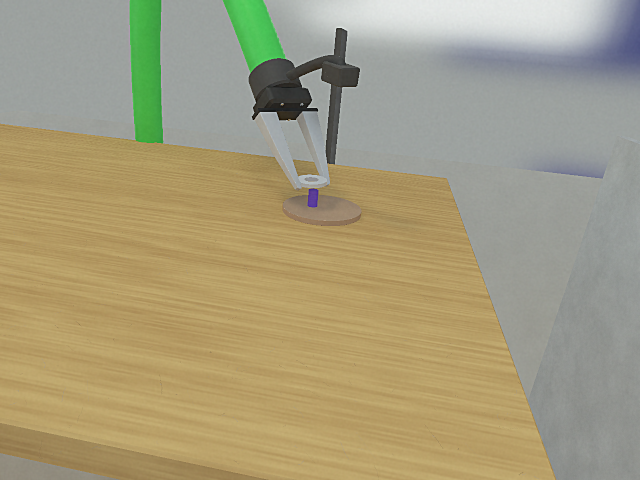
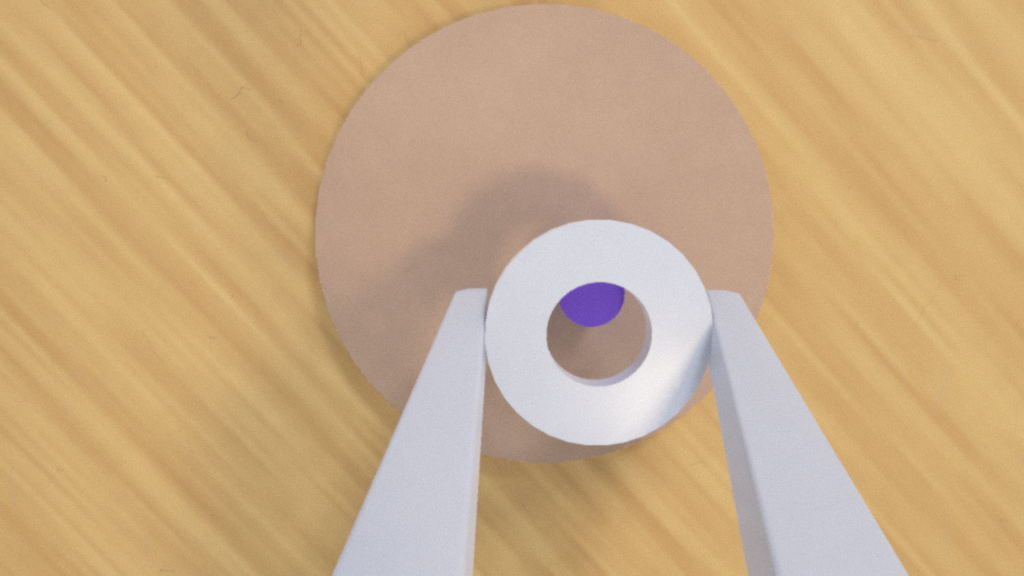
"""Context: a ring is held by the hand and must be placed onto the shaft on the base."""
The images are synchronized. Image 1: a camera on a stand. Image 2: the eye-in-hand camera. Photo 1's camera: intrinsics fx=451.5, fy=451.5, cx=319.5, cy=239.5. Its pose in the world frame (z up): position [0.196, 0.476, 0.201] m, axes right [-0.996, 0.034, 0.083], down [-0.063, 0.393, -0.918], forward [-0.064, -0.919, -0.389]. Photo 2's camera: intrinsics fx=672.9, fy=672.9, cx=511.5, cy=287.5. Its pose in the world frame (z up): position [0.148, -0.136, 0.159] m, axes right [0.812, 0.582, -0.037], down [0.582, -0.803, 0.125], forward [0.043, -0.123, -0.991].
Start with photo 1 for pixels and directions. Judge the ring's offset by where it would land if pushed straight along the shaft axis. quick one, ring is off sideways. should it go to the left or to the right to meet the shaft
to the right
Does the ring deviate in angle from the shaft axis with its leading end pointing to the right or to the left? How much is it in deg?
right, 2 degrees
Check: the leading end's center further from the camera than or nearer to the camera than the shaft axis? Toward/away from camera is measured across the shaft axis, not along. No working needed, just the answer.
further
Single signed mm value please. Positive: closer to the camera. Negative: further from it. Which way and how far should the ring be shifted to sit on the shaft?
4.7
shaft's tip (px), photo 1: (313, 190)
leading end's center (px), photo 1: (311, 183)
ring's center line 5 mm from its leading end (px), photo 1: (311, 179)
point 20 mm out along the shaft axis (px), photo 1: (314, 176)
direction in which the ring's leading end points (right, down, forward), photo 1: [-0.05, 0.90, 0.43]
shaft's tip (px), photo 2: (591, 294)
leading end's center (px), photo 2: (595, 329)
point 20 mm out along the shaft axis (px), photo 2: (599, 308)
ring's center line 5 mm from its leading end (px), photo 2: (598, 334)
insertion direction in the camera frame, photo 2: [0.04, -0.12, 0.99]
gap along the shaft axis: 8.5 mm
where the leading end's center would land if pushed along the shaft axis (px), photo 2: (591, 322)
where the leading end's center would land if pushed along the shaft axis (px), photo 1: (310, 188)
